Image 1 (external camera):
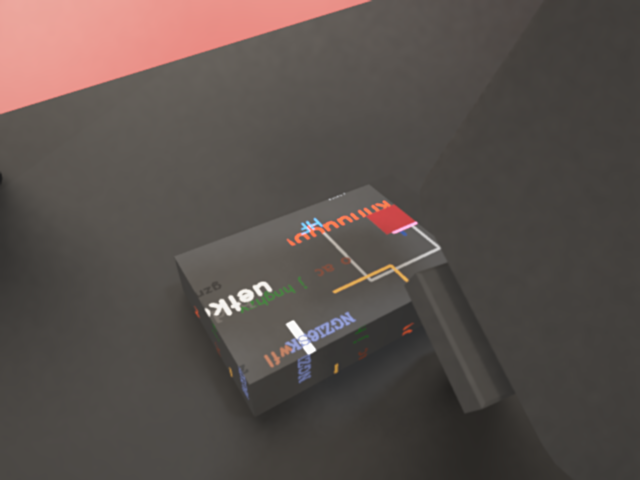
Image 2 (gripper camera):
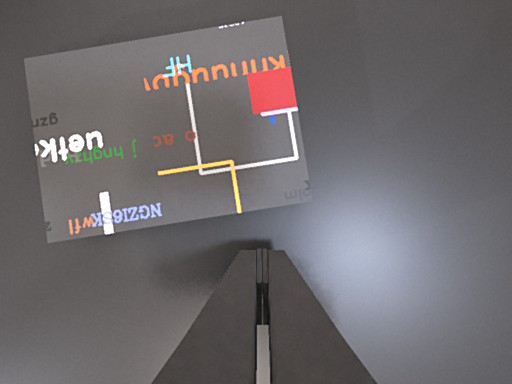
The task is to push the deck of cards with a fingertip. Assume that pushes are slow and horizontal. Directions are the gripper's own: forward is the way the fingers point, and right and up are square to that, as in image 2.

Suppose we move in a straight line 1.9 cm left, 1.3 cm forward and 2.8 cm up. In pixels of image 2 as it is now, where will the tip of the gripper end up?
[204, 178]

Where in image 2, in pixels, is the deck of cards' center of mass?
[173, 134]

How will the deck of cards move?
It slides along with almost no turn.
